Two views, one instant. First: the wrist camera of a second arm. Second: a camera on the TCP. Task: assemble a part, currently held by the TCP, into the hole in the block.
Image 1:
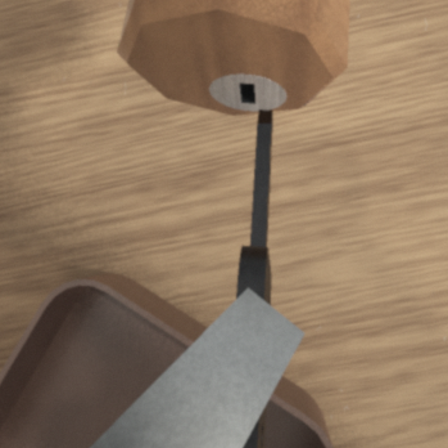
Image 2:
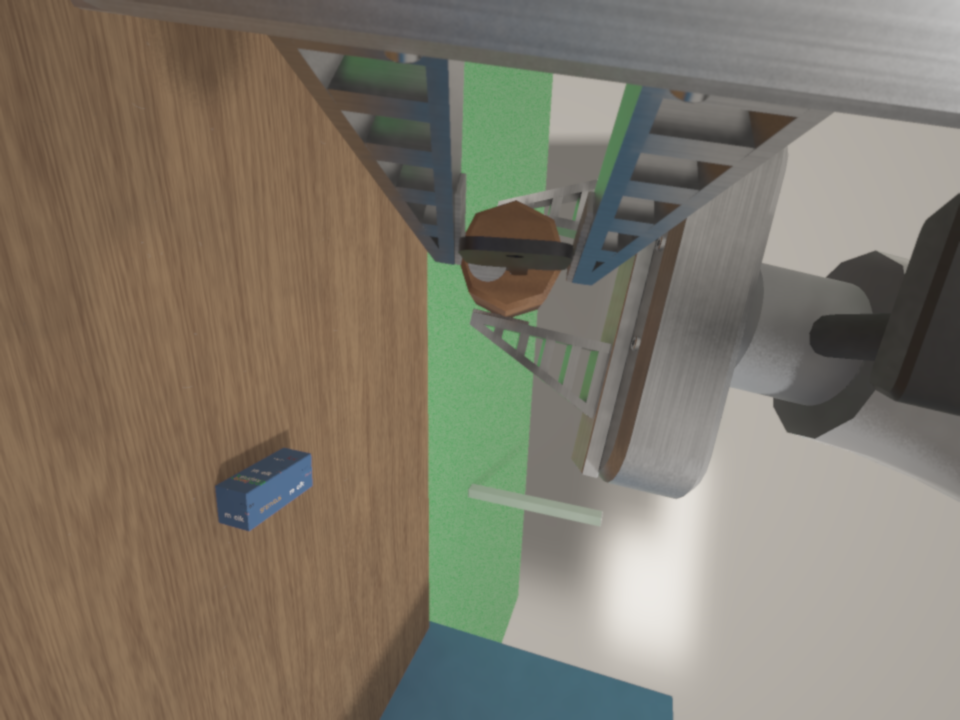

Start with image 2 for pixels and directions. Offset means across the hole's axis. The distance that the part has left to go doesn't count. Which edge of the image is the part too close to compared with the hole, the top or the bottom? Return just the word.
bottom

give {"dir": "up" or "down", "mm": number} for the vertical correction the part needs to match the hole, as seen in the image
{"dir": "up", "mm": 4.6}

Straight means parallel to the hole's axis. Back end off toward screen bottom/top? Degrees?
Toward screen bottom, 2.2°

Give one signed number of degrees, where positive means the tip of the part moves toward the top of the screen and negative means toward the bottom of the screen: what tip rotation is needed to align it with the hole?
-2.2

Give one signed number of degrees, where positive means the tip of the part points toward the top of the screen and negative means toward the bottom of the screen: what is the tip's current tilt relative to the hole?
2.2

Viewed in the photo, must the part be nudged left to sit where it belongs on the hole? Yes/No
Yes

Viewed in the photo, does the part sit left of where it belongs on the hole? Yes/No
No

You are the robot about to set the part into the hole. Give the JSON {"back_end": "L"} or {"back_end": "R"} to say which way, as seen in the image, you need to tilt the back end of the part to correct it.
{"back_end": "R"}
